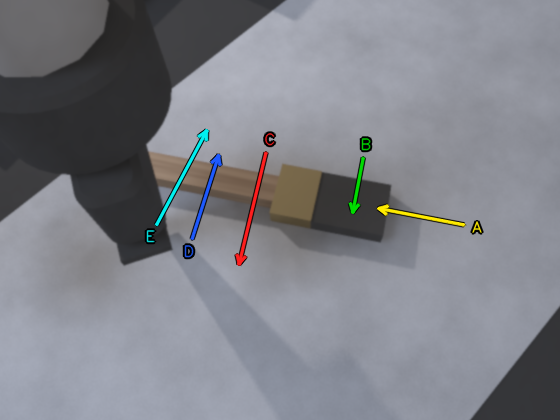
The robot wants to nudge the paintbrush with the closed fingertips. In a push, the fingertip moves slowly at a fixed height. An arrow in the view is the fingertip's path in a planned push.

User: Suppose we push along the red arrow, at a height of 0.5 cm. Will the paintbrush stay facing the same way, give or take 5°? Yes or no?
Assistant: No
